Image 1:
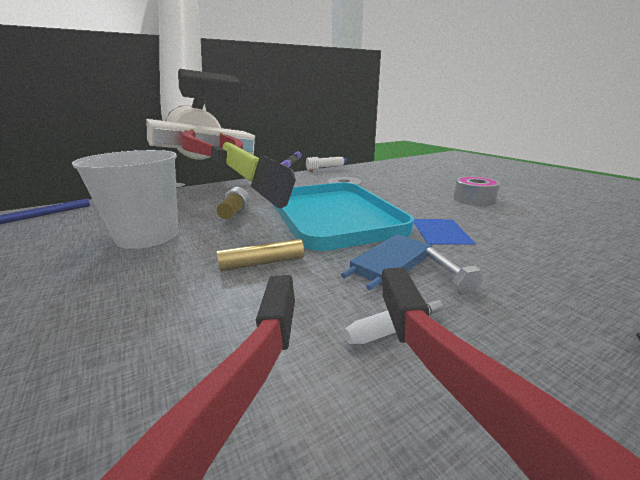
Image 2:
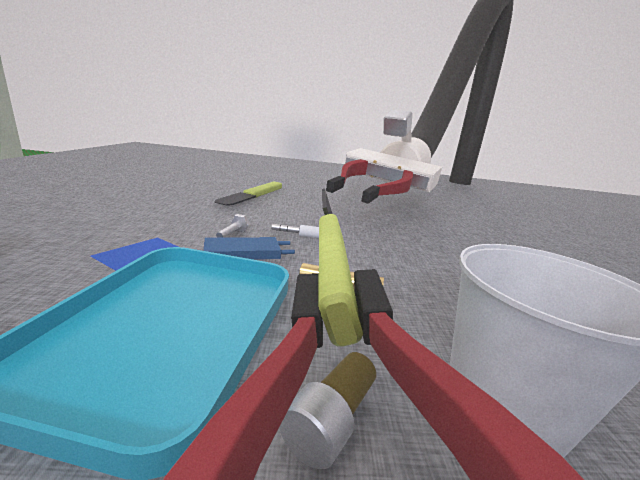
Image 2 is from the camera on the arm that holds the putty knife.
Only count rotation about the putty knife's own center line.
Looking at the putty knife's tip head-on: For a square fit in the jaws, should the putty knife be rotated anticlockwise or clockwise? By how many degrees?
Anticlockwise, 12 deg
